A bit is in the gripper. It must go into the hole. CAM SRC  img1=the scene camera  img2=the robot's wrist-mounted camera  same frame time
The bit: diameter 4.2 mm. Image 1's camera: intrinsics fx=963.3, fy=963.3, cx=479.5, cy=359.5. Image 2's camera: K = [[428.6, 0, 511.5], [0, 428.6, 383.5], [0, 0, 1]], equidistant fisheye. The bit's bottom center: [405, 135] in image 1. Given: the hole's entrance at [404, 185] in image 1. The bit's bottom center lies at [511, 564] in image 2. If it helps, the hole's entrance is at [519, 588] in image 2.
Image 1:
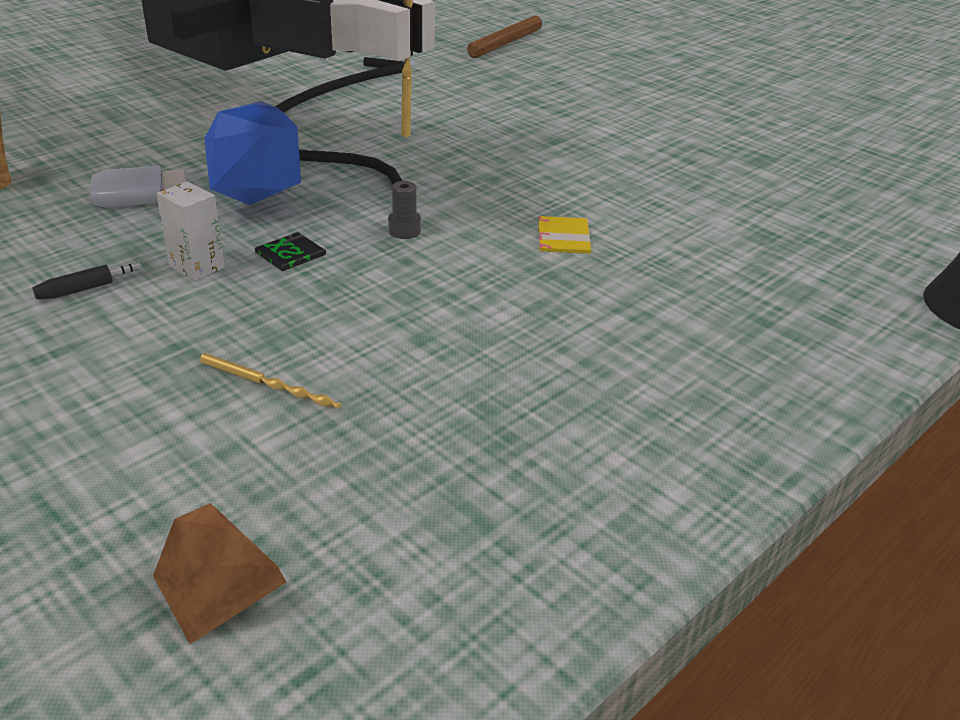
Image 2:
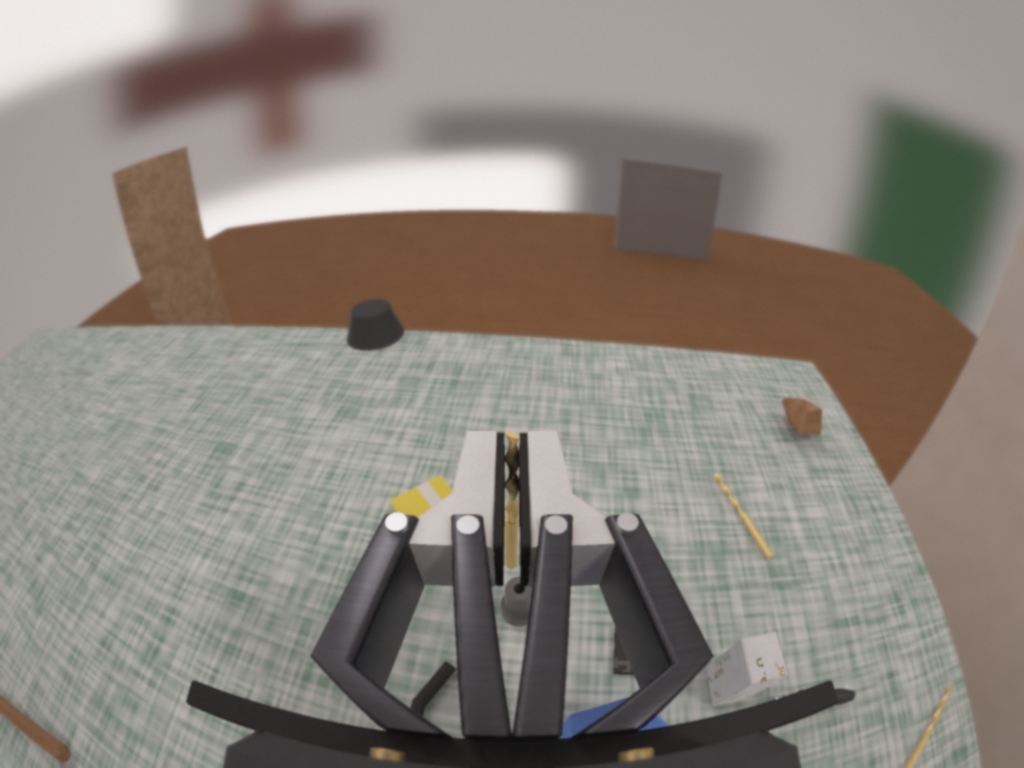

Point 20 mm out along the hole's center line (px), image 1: [403, 145]
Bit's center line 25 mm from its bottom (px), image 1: [406, 82]
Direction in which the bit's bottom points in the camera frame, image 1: [-0.06, 0.79, 0.61]
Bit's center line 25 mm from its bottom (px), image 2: [511, 523]
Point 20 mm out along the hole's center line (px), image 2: [520, 565]
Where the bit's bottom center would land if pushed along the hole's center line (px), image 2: [511, 592]
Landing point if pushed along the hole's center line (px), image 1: [406, 182]
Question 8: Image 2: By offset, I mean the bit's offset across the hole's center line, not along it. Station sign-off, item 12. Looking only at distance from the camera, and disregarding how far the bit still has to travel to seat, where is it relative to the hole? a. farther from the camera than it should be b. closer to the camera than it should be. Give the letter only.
b
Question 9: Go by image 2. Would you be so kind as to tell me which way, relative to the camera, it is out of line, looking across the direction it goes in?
Toward the camera
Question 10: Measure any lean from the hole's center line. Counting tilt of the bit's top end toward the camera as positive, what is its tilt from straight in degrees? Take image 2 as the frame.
-2.1°
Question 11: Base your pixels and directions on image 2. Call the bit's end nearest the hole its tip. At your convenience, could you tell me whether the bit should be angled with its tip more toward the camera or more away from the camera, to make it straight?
Away
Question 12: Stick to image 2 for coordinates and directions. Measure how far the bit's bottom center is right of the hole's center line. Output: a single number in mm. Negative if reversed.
-3
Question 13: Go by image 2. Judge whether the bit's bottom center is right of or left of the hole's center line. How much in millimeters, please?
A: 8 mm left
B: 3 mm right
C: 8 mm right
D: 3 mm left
D
